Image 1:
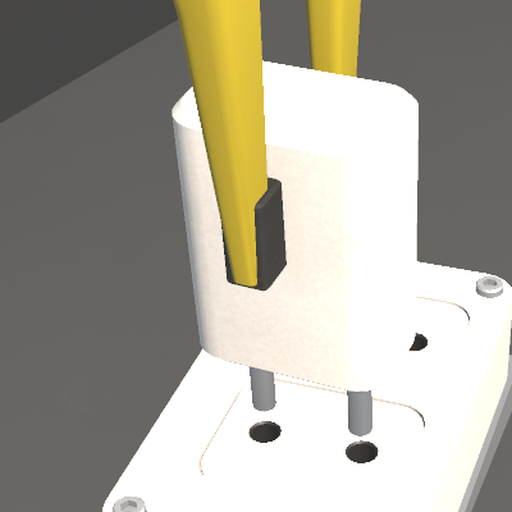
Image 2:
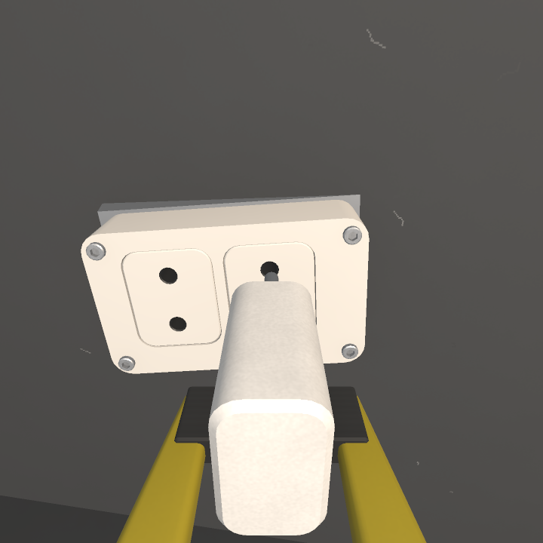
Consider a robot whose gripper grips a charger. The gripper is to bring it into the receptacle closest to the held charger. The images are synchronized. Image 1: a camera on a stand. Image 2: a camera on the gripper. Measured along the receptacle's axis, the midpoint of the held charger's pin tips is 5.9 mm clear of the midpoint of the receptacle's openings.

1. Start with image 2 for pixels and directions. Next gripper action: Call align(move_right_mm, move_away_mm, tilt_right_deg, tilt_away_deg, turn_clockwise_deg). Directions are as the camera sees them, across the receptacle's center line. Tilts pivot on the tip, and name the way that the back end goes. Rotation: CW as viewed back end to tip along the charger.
align(0.0, 0.0, 0, 0, -4)
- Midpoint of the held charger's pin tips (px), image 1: (312, 417)
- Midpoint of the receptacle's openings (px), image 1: (313, 441)
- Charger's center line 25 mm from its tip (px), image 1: (306, 308)
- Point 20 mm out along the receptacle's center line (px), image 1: (308, 358)
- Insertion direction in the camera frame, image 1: [0.01, 0.73, 0.68]
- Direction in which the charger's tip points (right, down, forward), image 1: [0.01, 0.73, 0.68]
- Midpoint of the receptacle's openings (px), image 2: (271, 295)
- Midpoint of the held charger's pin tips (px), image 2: (271, 303)
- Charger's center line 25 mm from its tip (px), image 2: (271, 349)
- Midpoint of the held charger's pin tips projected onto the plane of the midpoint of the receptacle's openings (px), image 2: (271, 294)
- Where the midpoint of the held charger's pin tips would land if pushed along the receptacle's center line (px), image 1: (313, 441)
